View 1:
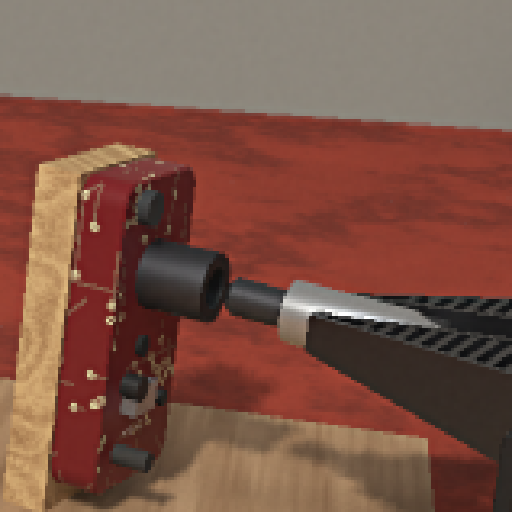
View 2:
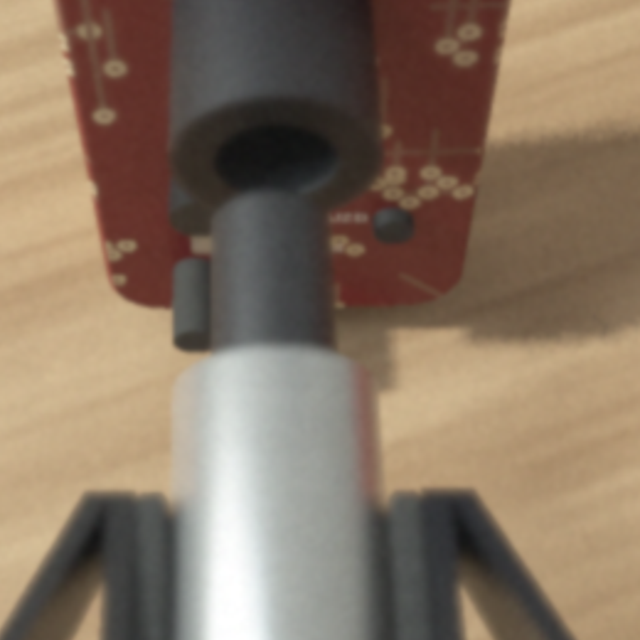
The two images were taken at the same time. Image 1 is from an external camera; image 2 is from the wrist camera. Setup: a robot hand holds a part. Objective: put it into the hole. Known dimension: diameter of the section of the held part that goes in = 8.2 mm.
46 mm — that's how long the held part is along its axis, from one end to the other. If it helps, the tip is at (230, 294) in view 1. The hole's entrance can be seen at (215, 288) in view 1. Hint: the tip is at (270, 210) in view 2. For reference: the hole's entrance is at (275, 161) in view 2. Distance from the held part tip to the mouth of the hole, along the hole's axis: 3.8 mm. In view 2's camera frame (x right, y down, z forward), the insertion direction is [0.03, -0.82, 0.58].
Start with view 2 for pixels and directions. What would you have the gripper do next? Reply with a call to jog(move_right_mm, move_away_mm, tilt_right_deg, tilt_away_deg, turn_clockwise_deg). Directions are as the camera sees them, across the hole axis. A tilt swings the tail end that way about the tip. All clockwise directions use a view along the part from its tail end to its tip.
jog(0.5, -0.5, 0, -2, 0)
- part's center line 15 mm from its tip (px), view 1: (295, 312)
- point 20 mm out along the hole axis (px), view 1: (302, 308)
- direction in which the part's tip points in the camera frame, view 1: [-0.88, -0.20, 0.42]
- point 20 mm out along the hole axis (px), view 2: (282, 418)
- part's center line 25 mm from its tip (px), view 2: (279, 560)
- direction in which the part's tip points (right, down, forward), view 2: [0.02, -0.83, 0.56]
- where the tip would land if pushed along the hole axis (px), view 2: (269, 166)
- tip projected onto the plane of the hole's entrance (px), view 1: (214, 291)
